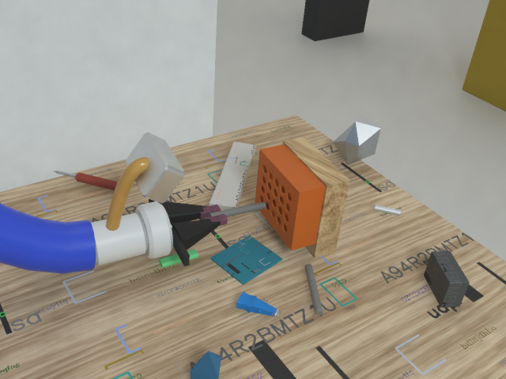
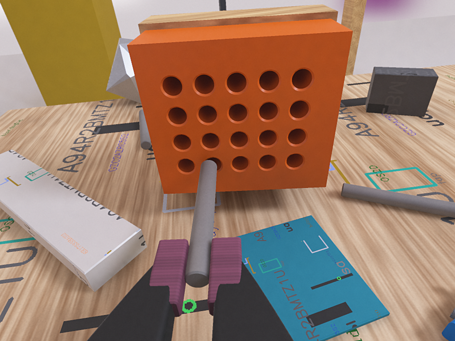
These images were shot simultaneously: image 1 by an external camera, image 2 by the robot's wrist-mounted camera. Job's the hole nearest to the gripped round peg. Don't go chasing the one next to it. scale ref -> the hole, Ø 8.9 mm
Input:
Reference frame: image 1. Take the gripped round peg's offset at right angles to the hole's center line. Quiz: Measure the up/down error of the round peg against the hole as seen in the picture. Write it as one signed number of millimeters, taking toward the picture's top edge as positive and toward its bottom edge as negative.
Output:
+2 mm
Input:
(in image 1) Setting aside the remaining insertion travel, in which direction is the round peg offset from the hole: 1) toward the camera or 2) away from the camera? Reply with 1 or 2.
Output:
2
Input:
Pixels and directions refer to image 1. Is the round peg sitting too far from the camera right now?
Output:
Yes
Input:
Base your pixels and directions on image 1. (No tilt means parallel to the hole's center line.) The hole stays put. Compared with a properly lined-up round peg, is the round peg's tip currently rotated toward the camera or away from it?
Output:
The tip is rotated 2° away from the camera.
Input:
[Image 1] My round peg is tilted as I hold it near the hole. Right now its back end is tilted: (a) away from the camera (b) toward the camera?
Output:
b
